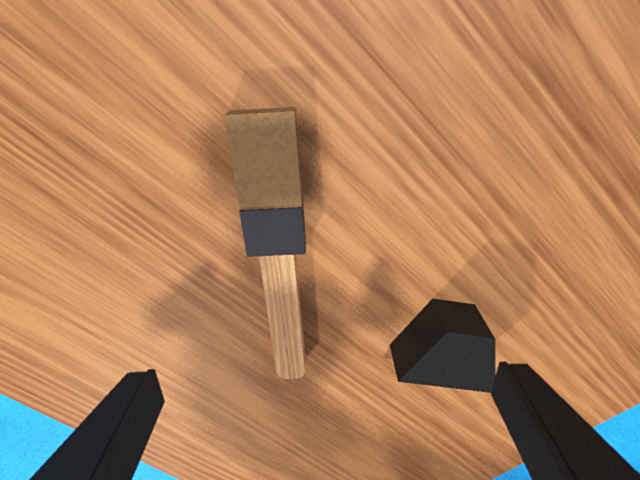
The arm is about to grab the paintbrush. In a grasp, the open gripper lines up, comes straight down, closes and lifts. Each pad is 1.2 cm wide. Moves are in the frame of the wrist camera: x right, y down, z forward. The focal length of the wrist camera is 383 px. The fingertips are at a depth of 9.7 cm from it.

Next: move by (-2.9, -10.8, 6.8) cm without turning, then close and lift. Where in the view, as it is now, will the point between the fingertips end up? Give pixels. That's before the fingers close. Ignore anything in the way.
(257, 70)

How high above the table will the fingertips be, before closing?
0.6 cm

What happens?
The fingers miss it, and close on air.
